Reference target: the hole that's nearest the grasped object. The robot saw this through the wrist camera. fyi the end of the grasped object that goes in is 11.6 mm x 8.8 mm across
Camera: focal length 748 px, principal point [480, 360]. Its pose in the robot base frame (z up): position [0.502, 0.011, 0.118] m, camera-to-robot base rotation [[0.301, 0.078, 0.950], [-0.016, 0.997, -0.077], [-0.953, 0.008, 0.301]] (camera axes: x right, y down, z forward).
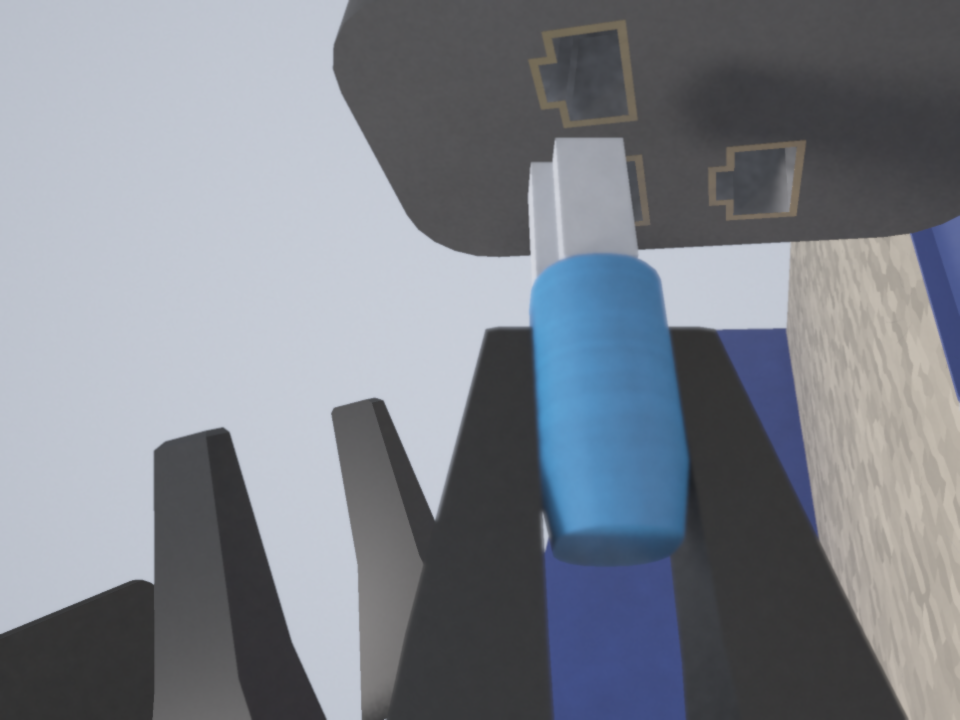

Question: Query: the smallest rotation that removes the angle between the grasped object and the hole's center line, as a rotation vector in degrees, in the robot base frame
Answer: [8, 3, 0]

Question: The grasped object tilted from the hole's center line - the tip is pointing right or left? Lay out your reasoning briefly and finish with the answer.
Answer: Tip at [581, 178]
30 mm back along its center line: [606, 440]
If it were straight, that would be at [555, 442]
The difference has a component of 49.9 px right
At about 11.79 px/mm, that's 49.9 / 11.79 = 4.2 mm
Its rear end leans asin(4.2 / 30) = 8° that way, so its tip points left
=> left

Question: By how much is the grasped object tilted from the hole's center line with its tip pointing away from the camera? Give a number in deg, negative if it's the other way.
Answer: +2

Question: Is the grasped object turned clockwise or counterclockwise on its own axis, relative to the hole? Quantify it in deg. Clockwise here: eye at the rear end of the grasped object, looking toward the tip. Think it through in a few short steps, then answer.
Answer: Across its tip, its midline runs from [540, 178] to [623, 178]
Matched to the hole, that would run from [540, 186] to [624, 170]
So it's rolled about 16° clockwise
=> clockwise, 16°

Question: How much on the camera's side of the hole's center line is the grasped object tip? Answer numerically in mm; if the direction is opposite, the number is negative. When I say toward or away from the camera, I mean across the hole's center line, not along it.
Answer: 0.0

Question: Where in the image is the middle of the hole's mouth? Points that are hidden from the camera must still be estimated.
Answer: [592, 78]

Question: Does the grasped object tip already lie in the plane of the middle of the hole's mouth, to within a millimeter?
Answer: no

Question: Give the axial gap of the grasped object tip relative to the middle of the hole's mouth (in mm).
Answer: 15.1 mm

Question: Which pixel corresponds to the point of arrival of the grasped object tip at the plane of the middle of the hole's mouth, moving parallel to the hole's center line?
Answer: [592, 77]
